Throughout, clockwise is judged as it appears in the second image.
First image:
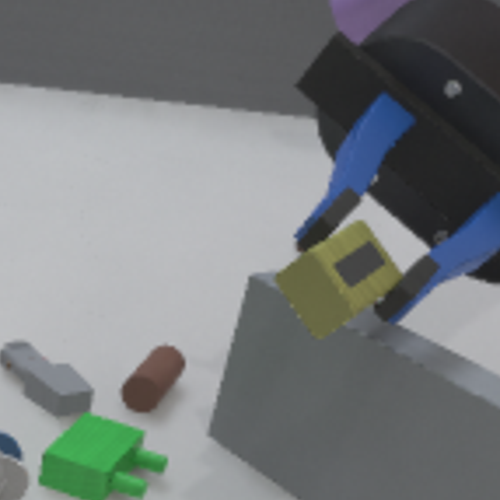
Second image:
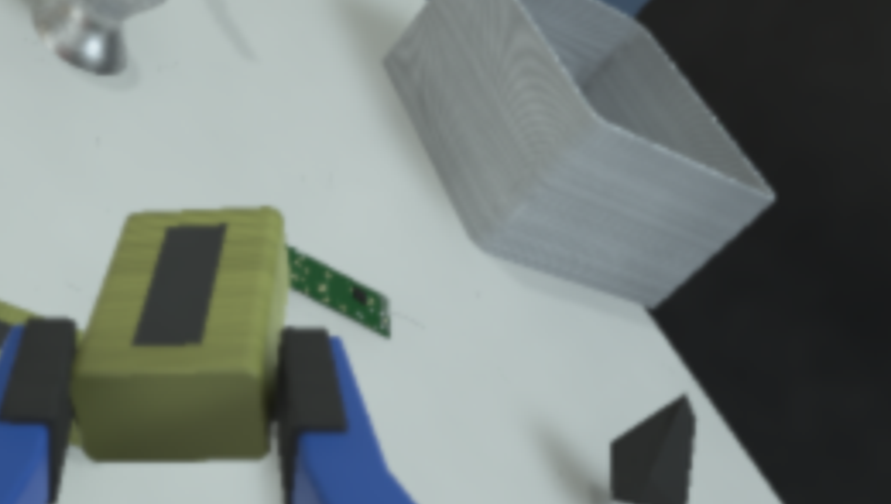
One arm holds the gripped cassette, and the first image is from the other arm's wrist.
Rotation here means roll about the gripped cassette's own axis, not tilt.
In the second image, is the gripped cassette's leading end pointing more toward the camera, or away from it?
away
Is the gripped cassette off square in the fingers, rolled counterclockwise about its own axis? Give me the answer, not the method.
yes
